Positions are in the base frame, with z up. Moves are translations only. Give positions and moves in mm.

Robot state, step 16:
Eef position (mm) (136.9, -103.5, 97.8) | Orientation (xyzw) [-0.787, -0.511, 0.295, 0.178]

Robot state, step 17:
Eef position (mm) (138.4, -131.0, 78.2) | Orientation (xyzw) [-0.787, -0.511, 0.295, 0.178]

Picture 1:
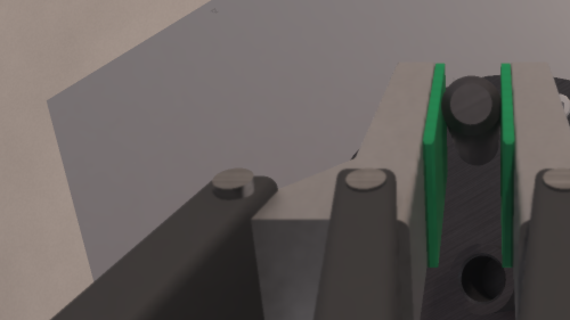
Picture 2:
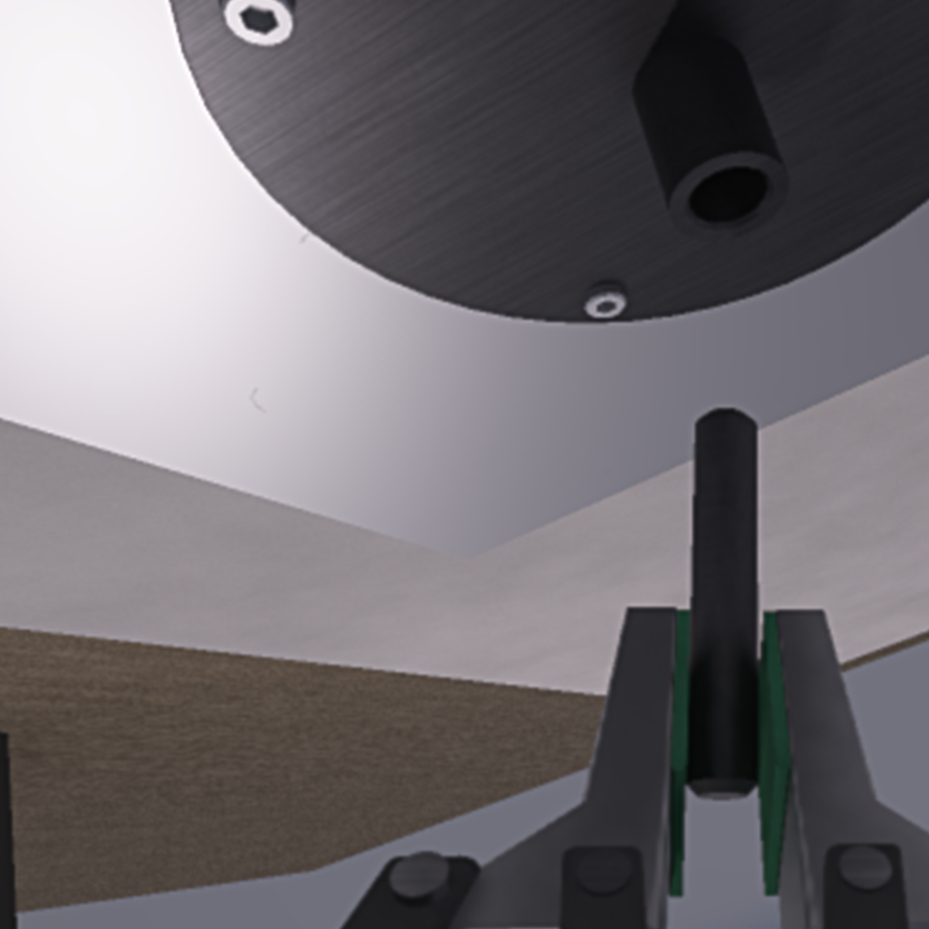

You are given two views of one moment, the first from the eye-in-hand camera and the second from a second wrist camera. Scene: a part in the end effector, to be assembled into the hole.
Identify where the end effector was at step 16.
(136.9, -103.5, 97.8)
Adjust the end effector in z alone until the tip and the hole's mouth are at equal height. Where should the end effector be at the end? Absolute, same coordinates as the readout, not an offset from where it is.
(138.4, -131.0, 62.8)
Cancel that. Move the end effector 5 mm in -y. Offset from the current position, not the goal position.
(0.0, -5.0, 0.0)
